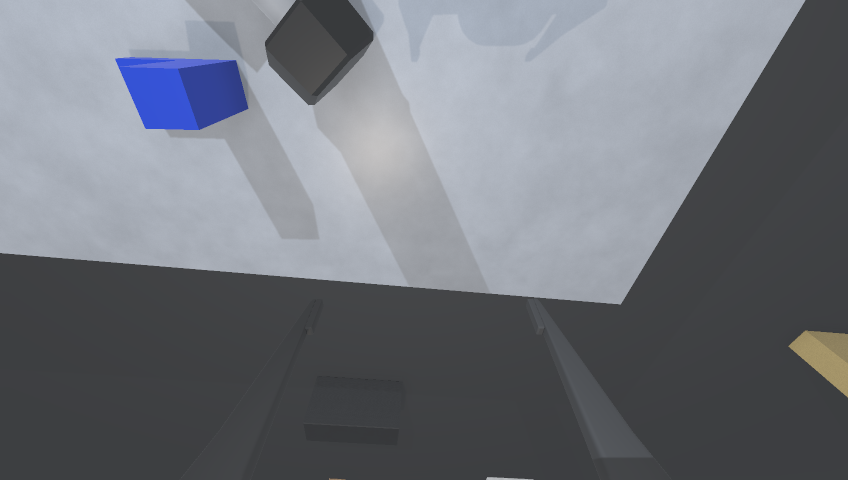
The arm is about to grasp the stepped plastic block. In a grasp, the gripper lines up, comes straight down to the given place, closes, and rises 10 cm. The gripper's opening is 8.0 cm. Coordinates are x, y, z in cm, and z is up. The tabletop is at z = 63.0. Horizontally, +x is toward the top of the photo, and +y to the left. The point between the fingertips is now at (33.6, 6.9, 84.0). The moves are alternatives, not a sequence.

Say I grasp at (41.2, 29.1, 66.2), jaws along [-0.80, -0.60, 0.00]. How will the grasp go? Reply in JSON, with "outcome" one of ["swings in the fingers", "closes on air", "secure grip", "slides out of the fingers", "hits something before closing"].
{"outcome": "hits something before closing"}

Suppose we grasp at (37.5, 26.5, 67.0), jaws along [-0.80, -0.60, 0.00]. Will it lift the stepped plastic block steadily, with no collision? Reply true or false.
false

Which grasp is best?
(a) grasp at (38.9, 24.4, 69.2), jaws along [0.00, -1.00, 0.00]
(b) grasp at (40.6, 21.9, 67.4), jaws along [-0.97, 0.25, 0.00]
(a)

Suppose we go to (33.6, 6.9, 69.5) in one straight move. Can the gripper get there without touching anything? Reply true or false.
true

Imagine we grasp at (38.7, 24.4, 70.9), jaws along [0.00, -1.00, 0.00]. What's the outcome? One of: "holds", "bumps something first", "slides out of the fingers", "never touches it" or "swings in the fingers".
never touches it

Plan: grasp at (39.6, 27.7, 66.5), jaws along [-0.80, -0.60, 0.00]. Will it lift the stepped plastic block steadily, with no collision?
No

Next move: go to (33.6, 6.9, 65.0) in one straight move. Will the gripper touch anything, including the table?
No.

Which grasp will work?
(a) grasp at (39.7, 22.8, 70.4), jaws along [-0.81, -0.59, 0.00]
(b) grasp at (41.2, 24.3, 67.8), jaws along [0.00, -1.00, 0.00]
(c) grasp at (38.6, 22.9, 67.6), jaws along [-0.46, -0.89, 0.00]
(c)
